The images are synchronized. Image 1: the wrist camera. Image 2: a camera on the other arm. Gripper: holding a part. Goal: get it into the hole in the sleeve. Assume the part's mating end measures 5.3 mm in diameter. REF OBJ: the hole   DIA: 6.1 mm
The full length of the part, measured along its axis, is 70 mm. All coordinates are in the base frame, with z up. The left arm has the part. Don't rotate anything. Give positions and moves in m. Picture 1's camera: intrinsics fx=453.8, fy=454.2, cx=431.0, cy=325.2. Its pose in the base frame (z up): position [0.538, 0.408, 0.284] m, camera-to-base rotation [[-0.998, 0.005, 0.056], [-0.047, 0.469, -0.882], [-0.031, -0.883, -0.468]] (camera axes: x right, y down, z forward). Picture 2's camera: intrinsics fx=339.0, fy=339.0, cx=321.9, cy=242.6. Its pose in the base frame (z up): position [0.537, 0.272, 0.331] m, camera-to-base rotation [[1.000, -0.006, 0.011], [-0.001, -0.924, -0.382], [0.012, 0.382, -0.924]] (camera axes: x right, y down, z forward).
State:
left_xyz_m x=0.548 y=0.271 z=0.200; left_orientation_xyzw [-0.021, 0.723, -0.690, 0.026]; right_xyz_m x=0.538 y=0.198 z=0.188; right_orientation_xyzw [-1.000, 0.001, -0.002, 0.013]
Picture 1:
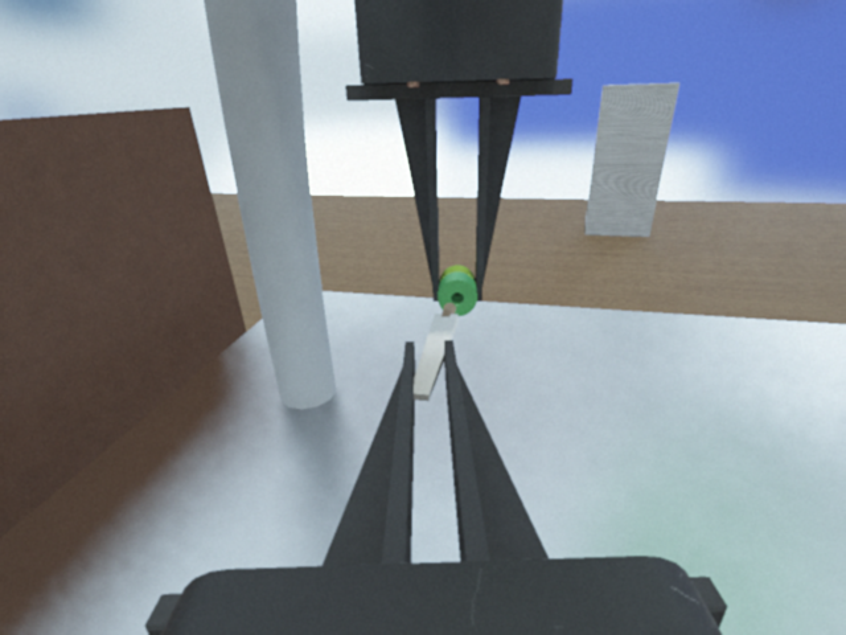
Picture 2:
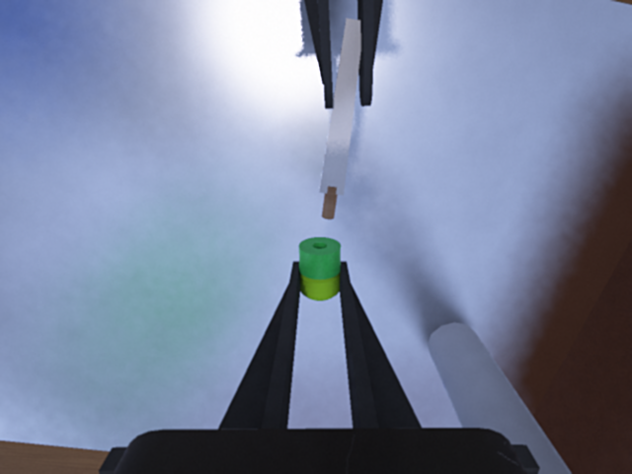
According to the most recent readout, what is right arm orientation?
[-1.000, 0.001, -0.002, 0.013]
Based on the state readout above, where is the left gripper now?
x=0.548 y=0.271 z=0.200
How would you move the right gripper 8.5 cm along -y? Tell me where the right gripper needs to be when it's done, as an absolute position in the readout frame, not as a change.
x=0.538 y=0.113 z=0.188
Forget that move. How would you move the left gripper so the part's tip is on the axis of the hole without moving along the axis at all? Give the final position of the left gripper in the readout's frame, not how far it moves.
x=0.545 y=0.271 z=0.199
